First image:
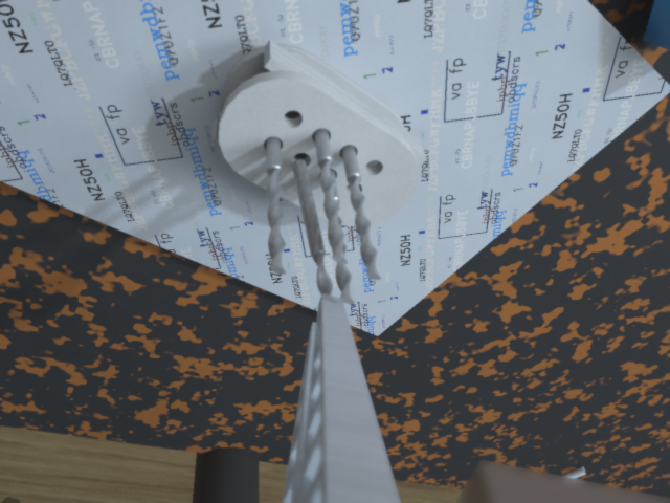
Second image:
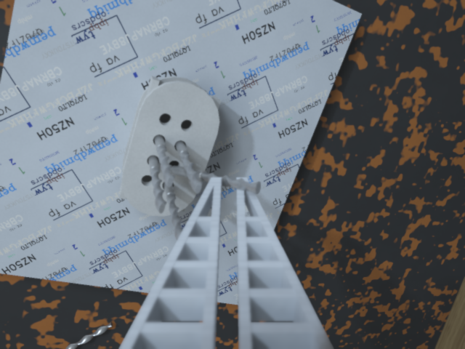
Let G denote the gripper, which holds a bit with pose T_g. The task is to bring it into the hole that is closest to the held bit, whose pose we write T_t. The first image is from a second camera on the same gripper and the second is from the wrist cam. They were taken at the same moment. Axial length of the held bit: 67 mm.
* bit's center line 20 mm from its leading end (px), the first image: [311, 222]
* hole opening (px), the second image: [174, 166]
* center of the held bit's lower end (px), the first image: [298, 163]
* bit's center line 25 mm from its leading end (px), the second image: [198, 175]
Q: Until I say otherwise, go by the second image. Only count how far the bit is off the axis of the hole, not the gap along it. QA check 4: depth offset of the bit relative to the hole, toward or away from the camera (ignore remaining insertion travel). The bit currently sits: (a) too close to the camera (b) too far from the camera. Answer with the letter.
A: b
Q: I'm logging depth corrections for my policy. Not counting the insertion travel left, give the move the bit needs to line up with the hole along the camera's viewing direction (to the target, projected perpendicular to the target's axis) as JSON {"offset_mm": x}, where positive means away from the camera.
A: {"offset_mm": -1}
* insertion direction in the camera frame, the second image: [-0.24, -0.35, 0.90]
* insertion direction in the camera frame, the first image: [-0.10, -0.69, 0.72]
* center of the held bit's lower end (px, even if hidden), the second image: [174, 169]
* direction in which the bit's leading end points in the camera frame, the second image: [-0.52, -0.09, 0.85]
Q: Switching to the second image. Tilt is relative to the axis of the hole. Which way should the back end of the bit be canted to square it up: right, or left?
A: It should be canted left.
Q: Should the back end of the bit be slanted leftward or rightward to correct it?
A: It should be slanted leftward.
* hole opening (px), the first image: [301, 160]
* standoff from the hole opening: 2 mm
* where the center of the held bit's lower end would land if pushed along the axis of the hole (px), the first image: [298, 159]
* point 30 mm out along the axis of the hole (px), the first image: [308, 227]
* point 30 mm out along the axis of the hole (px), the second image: [182, 191]
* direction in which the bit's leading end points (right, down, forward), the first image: [-0.21, -0.89, 0.41]
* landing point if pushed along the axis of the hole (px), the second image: [173, 168]
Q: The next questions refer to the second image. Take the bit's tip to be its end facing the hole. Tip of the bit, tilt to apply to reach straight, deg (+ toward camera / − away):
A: 8.6°
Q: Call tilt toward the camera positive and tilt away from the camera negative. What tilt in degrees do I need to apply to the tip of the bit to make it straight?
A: +8.6°
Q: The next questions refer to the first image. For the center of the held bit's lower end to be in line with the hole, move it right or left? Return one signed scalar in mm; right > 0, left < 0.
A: +1
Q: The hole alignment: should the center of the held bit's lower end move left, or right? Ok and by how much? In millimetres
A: 1 mm right
